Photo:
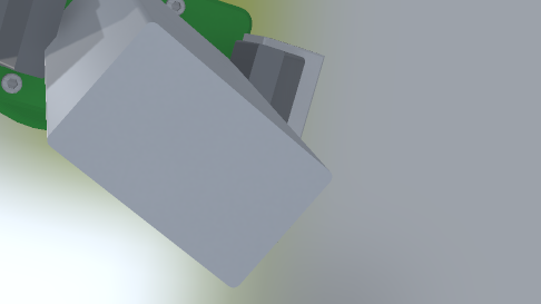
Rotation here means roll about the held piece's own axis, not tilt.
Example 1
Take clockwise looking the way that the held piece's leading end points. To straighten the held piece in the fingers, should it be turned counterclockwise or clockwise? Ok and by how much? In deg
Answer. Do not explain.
Clockwise, 23°

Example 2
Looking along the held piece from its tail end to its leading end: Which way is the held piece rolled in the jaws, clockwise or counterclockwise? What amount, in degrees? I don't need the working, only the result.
Counterclockwise, 23°
